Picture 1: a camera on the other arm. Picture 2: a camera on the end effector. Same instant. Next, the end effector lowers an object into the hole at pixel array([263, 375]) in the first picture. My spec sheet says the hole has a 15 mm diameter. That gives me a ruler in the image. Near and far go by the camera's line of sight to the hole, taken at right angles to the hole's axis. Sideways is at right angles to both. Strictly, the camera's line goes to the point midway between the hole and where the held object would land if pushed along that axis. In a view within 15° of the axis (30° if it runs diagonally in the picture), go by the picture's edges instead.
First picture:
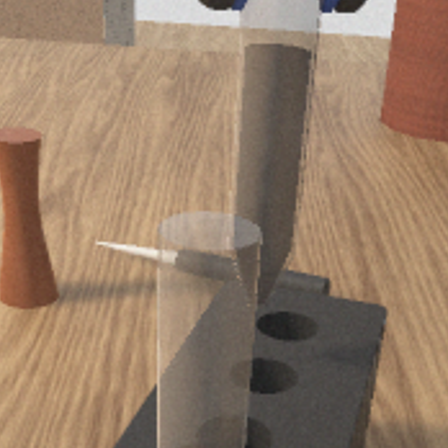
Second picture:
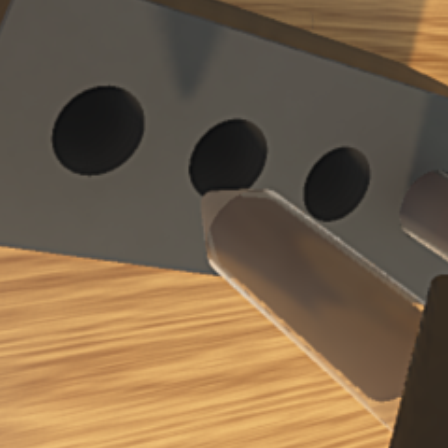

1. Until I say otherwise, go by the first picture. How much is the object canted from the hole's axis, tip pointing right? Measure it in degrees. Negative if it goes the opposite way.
0
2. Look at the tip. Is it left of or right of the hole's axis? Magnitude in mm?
left, 3 mm
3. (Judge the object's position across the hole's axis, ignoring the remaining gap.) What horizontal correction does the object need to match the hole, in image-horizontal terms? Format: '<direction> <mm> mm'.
right 3 mm
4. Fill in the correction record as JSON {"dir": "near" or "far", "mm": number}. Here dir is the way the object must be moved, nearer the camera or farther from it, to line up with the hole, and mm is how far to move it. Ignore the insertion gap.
{"dir": "near", "mm": 9}
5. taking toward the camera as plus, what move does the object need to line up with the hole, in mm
+9 mm
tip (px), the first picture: (257, 305)
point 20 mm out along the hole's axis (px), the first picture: (271, 290)
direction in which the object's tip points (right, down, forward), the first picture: [-0.07, 0.81, 0.58]
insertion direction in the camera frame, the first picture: [-0.06, 0.81, 0.58]
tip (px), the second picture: (210, 201)
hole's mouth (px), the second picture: (229, 160)
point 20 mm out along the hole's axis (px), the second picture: (288, 204)
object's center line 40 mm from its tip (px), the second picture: (348, 315)
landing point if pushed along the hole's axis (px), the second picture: (177, 174)
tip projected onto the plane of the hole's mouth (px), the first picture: (253, 354)
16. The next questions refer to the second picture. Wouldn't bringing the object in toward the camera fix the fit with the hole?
No
